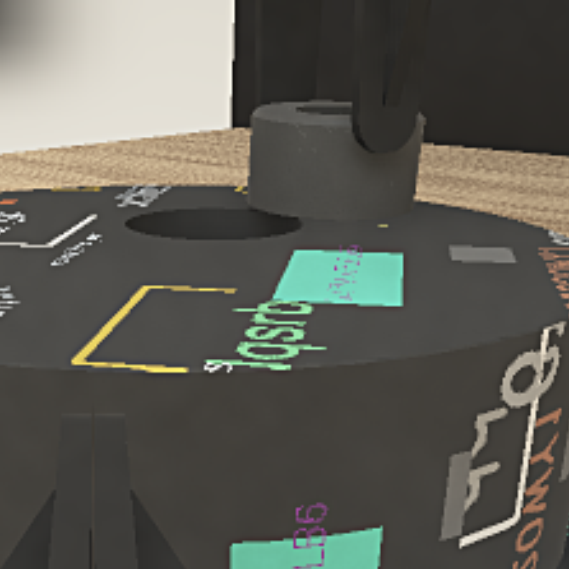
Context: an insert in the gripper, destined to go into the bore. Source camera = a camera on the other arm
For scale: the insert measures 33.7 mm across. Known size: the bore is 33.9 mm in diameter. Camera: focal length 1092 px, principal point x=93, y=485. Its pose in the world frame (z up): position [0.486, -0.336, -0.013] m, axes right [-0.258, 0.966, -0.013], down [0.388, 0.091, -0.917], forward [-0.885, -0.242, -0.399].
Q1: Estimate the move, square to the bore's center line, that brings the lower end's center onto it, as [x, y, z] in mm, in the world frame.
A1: [22.8, -20.3, 0.0]
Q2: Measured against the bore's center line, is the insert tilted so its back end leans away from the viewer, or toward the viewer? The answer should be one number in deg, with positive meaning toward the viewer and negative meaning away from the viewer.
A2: 2
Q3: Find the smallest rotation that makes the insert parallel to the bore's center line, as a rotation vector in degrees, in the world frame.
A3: [1, -2, 0]
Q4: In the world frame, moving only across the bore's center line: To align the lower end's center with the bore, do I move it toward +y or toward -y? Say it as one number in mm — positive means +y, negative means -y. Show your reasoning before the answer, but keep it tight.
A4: Move to the right ≈ -22.5 mm, along [-0.10, 0.99, 0.00]
Move away from the viewer ≈ -20.6 mm, along [-0.99, -0.10, 0.00]
y: -22.5 × 0.99 + -20.6 × -0.1 = -20.2 mm
Final answer: -20.2
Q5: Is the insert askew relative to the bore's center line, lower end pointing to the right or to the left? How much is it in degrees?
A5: 1 deg left
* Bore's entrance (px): x=213, y=223
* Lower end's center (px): x=329, y=203
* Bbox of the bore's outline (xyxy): [125, 208, 302, 240]
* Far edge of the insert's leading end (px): x=326, y=188
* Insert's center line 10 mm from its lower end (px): x=333, y=152
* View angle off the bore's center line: 80 deg
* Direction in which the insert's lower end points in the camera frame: [0.00, 0.90, 0.43]
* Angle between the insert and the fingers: 4 deg
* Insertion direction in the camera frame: [0.01, 0.92, 0.40]
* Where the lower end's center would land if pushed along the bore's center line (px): x=328, y=206
